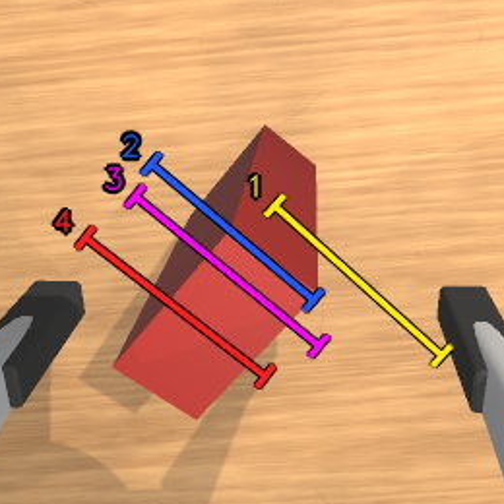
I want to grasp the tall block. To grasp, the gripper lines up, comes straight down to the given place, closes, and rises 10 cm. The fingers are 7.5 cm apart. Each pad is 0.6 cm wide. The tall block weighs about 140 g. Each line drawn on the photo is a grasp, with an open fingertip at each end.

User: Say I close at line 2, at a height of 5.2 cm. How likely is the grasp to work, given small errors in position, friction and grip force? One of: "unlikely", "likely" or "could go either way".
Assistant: likely
